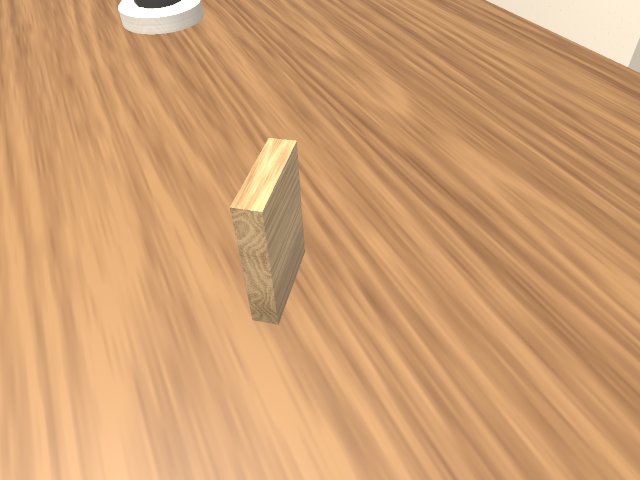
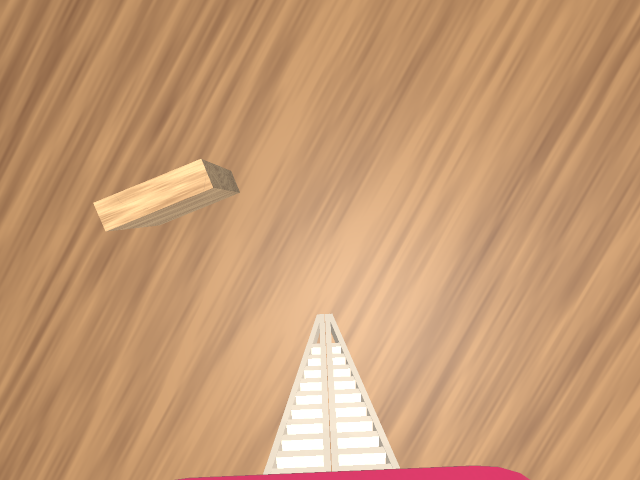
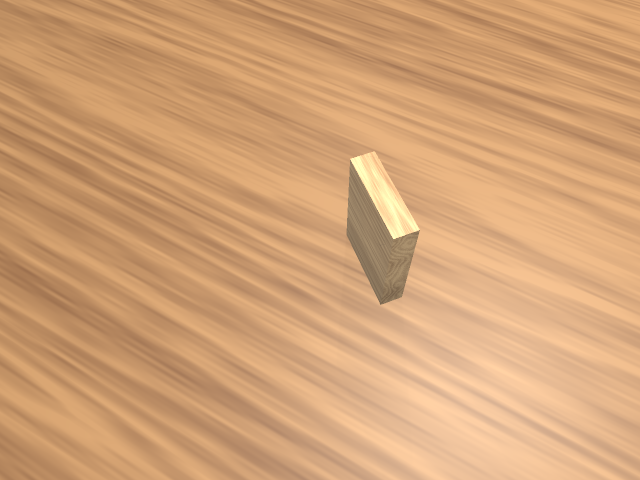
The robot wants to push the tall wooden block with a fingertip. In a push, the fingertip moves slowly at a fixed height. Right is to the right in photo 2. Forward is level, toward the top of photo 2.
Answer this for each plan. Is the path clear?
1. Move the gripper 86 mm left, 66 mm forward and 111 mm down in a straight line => No.
